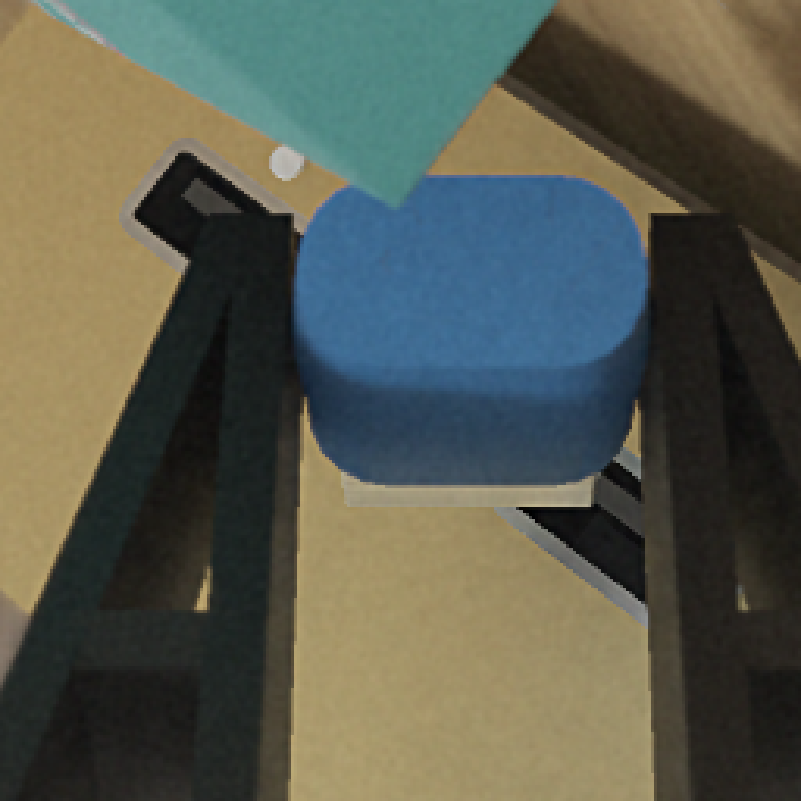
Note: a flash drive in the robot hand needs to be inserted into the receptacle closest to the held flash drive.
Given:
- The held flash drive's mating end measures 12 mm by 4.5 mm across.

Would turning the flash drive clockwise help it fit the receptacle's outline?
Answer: Yes.

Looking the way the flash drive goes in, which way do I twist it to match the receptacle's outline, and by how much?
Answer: Clockwise, 39°

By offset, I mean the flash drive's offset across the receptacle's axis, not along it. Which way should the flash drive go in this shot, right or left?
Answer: It should go right.

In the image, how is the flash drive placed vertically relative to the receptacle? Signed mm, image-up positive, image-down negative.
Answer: +0.9 mm

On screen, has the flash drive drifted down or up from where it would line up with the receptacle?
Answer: Up

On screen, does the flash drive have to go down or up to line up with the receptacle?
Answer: Down

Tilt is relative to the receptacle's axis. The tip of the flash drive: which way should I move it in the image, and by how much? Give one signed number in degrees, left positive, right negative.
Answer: -18°

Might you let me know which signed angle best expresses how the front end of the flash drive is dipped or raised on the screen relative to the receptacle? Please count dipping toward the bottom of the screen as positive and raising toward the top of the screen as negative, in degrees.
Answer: -2°
